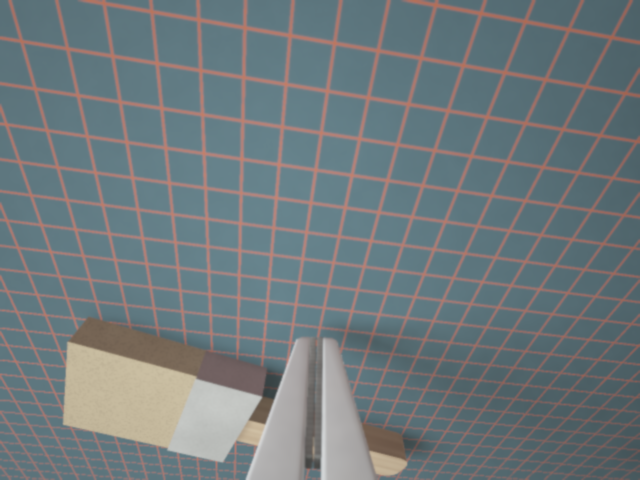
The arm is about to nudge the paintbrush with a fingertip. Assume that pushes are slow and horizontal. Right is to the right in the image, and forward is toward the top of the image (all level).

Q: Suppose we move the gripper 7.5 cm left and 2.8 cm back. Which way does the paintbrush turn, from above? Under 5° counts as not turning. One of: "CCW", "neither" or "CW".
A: CCW

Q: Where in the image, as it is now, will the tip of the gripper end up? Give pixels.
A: (129, 386)

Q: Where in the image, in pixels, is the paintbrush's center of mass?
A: (220, 411)

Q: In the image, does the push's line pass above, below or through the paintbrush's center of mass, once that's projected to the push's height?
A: Above it
